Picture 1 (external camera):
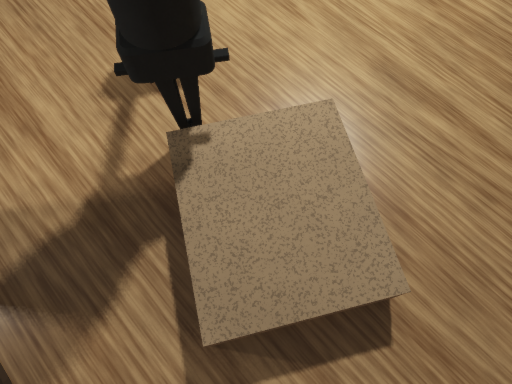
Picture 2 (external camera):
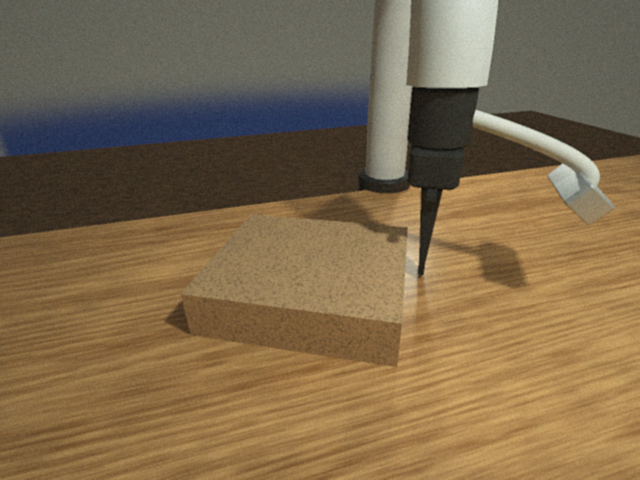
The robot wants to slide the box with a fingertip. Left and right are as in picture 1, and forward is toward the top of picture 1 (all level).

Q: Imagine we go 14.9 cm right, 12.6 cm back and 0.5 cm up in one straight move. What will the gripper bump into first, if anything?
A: The box
